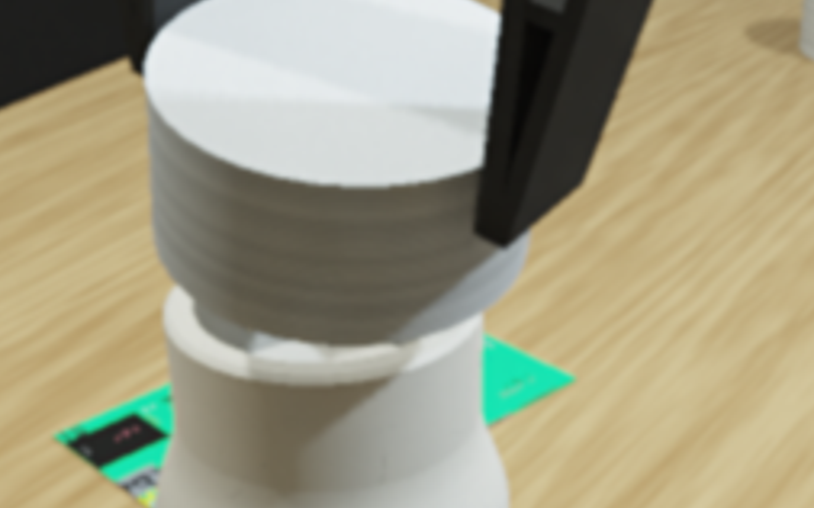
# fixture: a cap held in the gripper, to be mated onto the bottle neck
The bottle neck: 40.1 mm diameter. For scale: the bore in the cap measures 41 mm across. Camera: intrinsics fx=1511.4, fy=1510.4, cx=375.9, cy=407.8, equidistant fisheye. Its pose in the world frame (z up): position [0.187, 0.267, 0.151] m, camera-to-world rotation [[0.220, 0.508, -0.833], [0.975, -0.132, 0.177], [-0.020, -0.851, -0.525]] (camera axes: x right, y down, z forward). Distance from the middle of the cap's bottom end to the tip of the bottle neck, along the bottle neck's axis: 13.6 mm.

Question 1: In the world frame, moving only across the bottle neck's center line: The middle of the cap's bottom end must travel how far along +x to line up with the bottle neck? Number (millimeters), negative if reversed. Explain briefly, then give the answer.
Move right ≈ -2.5 mm, along [0.18, 0.98, 0.00]
Move farther from the camera ≈ 8.1 mm, along [-0.98, 0.18, 0.00]
x: -2.5 × 0.18 + 8.1 × -0.98 = -8.4 mm
=> -8.4

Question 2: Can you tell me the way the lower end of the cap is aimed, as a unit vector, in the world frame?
[-0.22, -0.03, -0.97]

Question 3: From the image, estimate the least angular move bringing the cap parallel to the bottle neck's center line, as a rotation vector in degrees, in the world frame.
[2, -13, 0]

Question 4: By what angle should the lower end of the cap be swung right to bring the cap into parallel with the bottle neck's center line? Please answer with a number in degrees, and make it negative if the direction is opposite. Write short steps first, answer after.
Lower end at [340, 224]
20 mm back along its center line: [348, 77]
If it were straight, that would be at [335, 61]
The difference has a component of 12.4 px right
At about 9.15 px/mm, that's 12.4 / 9.15 = 1.4 mm
Its tail end leans asin(1.4 / 20) = 4° that way, so its lower end points left
=> 4

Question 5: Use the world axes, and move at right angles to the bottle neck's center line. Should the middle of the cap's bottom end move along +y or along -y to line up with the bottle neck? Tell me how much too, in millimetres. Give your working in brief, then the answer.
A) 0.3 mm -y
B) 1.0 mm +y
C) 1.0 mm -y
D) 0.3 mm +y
Move right ≈ -2.5 mm, along [0.18, 0.98, 0.00]
Move farther from the camera ≈ 8.1 mm, along [-0.98, 0.18, 0.00]
y: -2.5 × 0.98 + 8.1 × 0.18 = -1.0 mm
=> C

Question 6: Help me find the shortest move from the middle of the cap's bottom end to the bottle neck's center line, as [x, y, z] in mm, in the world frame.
[-8.5, -1.0, 0.0]

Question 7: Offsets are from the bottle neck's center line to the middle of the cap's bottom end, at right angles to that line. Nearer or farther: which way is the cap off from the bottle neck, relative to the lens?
Nearer

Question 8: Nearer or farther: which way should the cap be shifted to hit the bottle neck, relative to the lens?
Farther

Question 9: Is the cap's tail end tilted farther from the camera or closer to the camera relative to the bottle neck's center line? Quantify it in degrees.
closer, 12 degrees

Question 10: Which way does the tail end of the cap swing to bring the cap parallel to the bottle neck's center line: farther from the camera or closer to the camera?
farther

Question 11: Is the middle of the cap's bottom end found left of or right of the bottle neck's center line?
right

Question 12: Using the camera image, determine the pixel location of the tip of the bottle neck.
[322, 297]

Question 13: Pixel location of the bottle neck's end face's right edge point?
[475, 291]

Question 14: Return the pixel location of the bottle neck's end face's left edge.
[169, 303]

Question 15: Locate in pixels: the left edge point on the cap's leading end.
[152, 222]

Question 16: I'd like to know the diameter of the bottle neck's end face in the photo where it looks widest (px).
306 px

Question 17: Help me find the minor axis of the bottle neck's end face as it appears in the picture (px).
141 px

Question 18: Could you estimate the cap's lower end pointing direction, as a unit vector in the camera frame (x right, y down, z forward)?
[-0.06, 0.72, 0.69]

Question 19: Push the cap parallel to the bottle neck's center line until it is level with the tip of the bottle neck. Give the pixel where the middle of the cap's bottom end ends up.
[344, 327]
